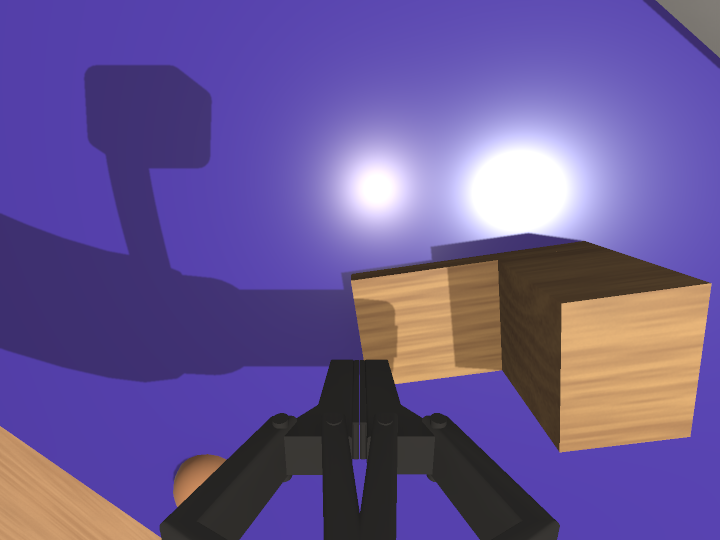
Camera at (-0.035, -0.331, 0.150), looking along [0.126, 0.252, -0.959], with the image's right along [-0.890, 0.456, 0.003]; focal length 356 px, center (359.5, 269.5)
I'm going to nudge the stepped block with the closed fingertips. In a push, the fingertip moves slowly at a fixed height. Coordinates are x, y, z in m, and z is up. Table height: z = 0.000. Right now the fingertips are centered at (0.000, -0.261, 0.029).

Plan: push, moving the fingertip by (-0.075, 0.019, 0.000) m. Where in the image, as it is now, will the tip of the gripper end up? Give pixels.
(560, 334)

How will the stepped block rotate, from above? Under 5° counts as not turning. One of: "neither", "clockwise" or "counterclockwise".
neither

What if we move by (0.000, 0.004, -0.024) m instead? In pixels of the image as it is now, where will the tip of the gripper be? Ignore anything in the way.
(363, 351)
